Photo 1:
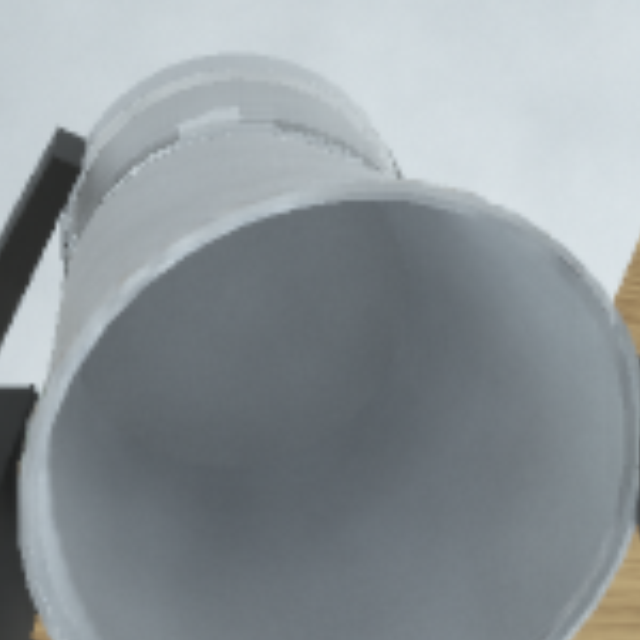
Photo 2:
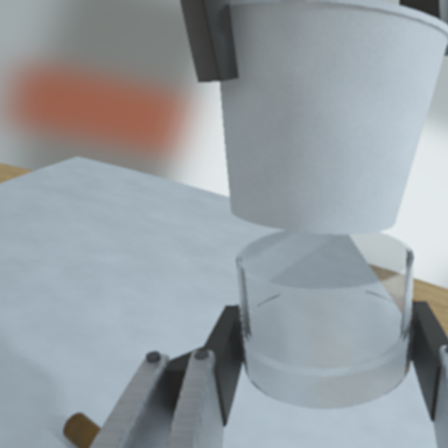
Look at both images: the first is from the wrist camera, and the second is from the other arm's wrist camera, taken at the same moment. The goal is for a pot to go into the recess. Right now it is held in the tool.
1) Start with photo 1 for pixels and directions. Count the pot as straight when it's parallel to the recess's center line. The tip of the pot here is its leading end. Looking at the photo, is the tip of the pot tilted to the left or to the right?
To the left.
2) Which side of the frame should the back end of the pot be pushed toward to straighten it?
Left
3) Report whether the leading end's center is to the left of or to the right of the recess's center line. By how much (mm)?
left, 1.5 mm
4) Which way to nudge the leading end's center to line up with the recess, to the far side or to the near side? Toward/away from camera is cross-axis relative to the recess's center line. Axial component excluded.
far side
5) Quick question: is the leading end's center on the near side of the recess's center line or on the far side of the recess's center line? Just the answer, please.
near side
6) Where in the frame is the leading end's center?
[240, 309]
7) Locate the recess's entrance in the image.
[248, 299]
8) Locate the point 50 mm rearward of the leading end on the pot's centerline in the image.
[323, 454]
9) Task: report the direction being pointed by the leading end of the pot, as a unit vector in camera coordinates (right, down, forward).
[-0.29, -0.40, 0.87]
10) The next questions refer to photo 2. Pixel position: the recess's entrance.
[325, 252]
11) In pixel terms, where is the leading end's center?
[313, 212]
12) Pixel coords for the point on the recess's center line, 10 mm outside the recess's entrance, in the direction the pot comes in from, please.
[324, 223]
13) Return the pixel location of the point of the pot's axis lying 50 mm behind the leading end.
[328, 59]
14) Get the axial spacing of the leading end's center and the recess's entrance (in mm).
13.1 mm
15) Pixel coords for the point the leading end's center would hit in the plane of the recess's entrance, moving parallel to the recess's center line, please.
[314, 250]
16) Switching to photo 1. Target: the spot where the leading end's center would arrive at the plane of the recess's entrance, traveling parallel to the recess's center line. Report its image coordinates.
[235, 277]
